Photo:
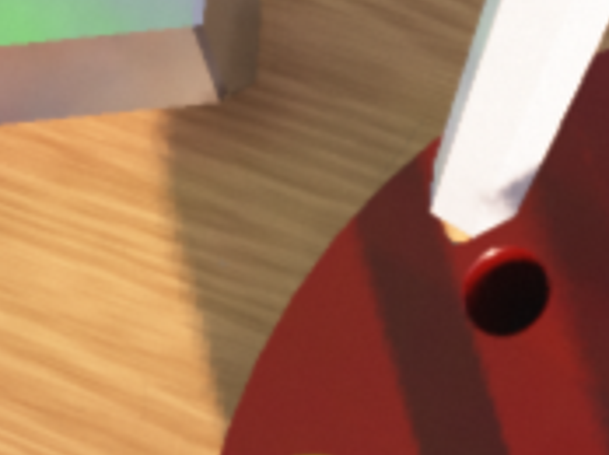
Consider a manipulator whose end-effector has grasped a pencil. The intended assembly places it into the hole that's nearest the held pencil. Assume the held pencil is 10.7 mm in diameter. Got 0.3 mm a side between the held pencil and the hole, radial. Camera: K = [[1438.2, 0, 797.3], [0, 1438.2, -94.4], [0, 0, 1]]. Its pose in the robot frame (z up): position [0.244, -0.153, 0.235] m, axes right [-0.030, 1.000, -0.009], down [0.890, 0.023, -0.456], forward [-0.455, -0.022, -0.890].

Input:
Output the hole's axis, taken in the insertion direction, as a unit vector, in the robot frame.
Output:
[0.00, 0.00, -1.00]
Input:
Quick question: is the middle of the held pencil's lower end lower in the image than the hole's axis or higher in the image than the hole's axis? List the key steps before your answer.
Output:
Bottom at [454, 240], hole at [506, 291]
Gap along the axis ≈ 17.3 mm
Pushed straight in, it lands at [483, 272]
Its miss has a component of 19.4 px toward the top of the picture
Scale that way ≈ 7.55 px/mm
Offset = 19.4 / 7.55 = 2.6 mm
So: higher
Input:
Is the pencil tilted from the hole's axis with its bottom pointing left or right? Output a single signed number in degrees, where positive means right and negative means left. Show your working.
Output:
Bottom at [454, 240]
50 mm back along its center line: [518, 78]
If it were straight, that would be at [336, 106]
The difference has a component of 170.6 px right
At about 10.56 px/mm, that's 170.6 / 10.56 = 16.2 mm
Its tail end leans asin(16.2 / 50) = 19° that way, so its bottom points left
So: -19
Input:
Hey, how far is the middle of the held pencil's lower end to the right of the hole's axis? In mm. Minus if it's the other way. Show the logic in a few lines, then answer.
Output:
Bottom at [454, 240], hole at [506, 291]
Gap along the axis ≈ 17.3 mm
Pushed straight in, it lands at [483, 272]
Its miss has a component of 24.6 px left
Scale that way ≈ 7.44 px/mm
Offset = 24.6 / 7.44 = 3.3 mm
So: -3.3
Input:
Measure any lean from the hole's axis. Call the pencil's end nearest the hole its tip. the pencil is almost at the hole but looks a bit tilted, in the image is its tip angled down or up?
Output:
its tip is angled down.
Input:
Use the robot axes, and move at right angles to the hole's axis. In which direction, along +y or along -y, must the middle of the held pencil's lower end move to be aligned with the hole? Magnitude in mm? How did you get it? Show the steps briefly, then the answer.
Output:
Move right ≈ 3.3 mm, along [-0.03, 1.00, 0.00]
Move toward the bottom of the picture ≈ 2.6 mm, along [1.00, 0.03, 0.00]
y: 3.3 × 1.0 + 2.6 × 0.03 = 3.4 mm
So: 3.4 mm +y
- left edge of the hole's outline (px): [463, 291]
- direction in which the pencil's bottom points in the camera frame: [-0.31, 0.50, 0.81]
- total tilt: 19°
